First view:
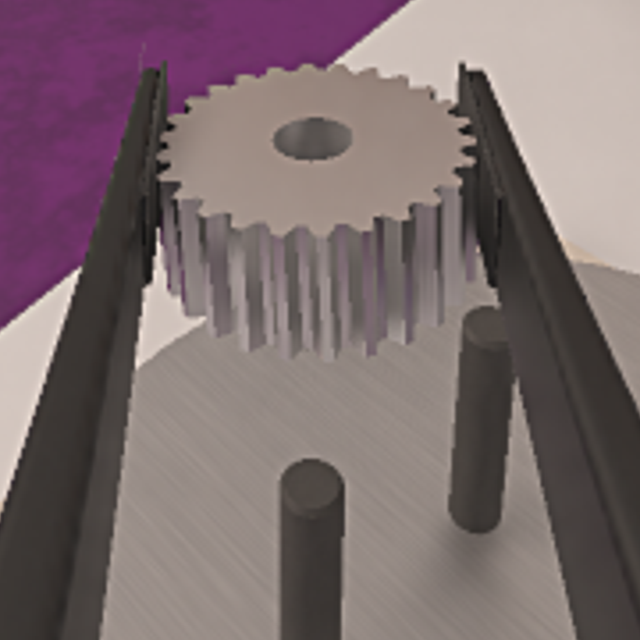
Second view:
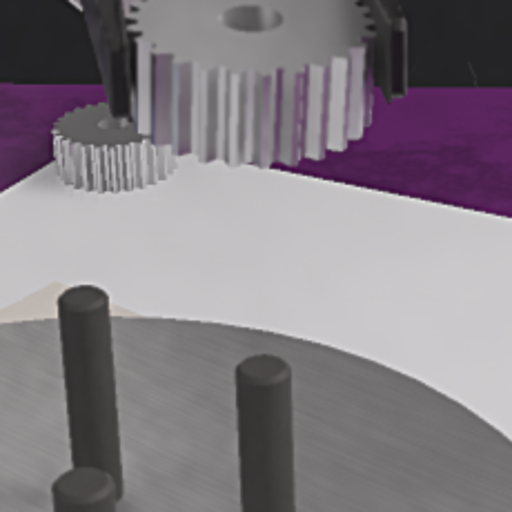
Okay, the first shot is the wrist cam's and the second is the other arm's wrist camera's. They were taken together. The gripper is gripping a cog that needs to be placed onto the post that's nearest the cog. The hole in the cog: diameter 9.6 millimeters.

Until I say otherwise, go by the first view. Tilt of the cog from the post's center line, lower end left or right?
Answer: Right
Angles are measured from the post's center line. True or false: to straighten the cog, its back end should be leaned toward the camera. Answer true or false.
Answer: true
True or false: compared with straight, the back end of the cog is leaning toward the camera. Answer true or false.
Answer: false
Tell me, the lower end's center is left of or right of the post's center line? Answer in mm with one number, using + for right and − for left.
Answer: 0.5
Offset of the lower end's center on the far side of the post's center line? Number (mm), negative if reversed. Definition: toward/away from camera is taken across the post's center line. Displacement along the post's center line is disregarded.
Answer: -3.7
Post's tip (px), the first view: (312, 483)
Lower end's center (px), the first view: (319, 249)
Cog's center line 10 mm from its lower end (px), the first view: (315, 177)
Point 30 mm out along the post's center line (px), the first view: (314, 315)
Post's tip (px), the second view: (262, 366)
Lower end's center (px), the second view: (248, 108)
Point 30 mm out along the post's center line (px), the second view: (256, 199)
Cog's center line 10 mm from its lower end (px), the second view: (250, 49)
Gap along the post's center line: 44.0 mm
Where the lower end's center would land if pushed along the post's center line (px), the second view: (258, 354)
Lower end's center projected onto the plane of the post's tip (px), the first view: (315, 508)
